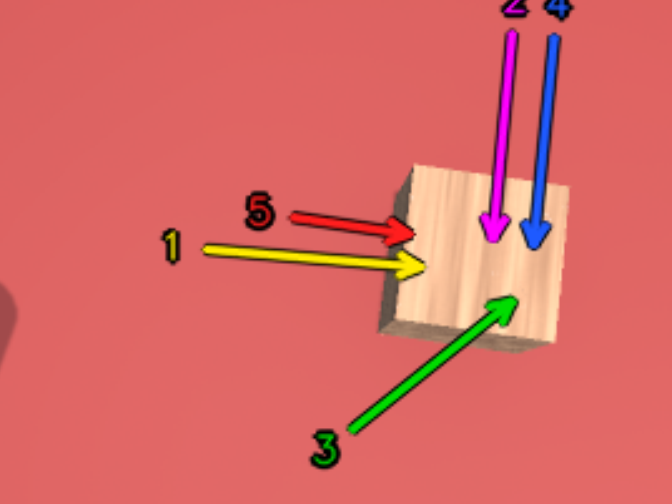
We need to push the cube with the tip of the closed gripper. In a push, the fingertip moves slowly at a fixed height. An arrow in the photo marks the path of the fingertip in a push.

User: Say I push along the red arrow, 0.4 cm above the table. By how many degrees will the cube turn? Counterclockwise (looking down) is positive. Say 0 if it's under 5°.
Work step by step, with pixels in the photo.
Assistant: The push goes from (293, 217) to (409, 234).
In the photo, it goes mostly right.
The center of mass is at (468, 264). Projected to the push's height, it's at (459, 271).
The push's line passes above the center of mass.
Pushing right, above the center of mass, turns it clockwise.
Answer: -17
